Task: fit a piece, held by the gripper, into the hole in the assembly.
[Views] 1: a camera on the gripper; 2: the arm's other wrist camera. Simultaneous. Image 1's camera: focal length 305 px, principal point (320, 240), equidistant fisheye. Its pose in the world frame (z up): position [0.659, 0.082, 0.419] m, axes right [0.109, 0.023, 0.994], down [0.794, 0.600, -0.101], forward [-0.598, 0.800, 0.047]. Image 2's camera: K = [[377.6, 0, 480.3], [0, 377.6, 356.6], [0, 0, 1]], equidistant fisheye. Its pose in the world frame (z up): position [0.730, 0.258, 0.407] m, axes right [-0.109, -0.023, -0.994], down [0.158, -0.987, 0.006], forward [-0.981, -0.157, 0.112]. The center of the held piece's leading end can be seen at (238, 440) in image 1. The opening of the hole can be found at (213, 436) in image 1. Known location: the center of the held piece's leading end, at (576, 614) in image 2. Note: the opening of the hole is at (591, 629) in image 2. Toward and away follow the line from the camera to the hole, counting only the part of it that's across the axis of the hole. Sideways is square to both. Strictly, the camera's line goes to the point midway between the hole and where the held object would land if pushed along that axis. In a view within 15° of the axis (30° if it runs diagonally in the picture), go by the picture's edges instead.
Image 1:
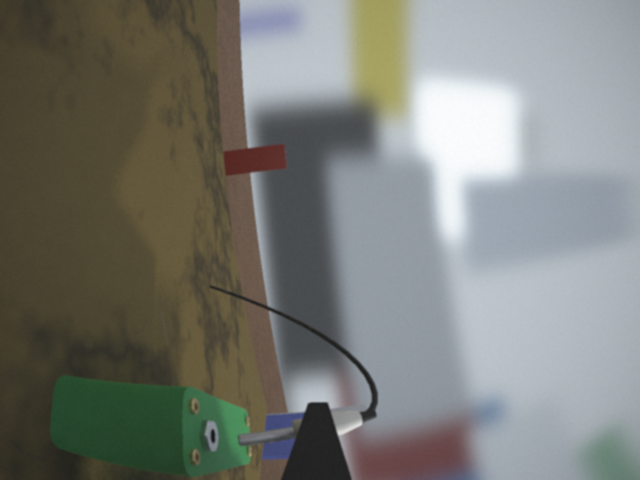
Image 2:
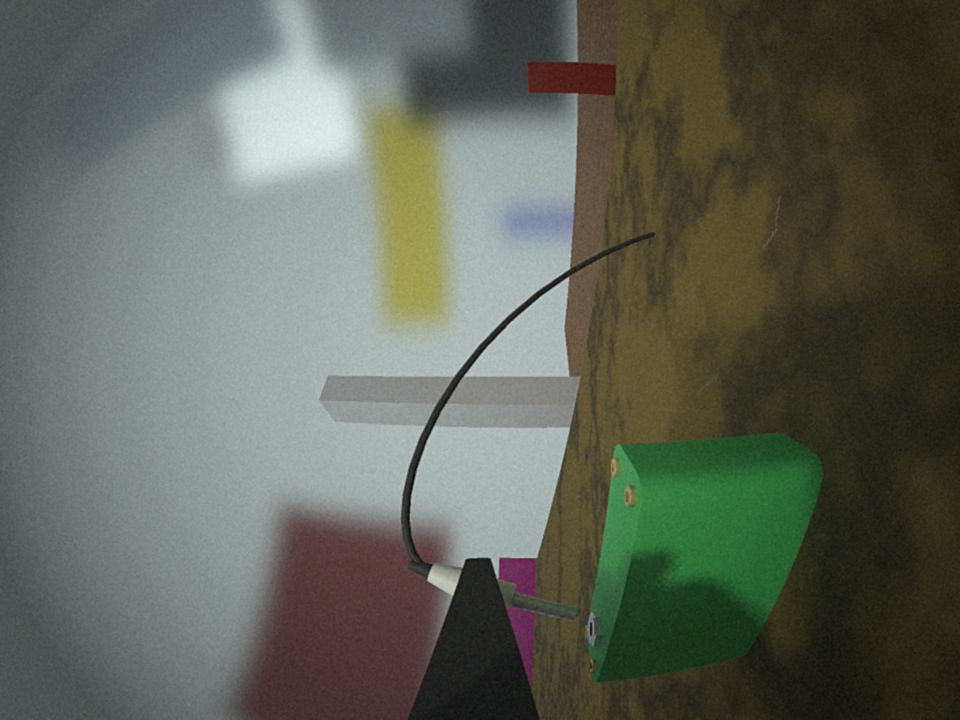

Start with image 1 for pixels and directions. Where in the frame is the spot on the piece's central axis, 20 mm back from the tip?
(301, 431)
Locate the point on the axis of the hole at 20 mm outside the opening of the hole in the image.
(281, 435)
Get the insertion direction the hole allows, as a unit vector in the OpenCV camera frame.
[-0.99, 0.10, -0.05]
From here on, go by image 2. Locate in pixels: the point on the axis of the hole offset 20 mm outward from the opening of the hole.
(518, 630)
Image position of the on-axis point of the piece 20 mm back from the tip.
(503, 596)
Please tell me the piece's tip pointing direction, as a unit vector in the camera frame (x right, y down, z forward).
[0.95, 0.27, -0.18]
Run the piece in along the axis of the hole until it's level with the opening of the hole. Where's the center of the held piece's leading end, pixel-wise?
(595, 613)
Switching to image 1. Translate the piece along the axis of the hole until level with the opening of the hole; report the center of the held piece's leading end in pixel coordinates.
(222, 440)
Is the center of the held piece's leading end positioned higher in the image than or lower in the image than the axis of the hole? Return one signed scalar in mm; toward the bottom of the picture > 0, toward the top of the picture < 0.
+1.2
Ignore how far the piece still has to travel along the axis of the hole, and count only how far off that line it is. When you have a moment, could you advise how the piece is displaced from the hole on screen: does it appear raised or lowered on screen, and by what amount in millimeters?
Lowered, 1.2 mm
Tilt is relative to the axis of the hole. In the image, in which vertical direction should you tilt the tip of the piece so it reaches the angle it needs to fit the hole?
Up
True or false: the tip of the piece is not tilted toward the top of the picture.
True
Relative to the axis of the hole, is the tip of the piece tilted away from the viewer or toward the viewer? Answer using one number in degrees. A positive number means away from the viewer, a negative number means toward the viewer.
-15
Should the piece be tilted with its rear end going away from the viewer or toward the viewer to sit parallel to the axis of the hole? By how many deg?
15° toward
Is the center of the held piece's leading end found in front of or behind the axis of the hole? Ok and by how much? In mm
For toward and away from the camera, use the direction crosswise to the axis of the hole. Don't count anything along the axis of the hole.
8.1 mm behind
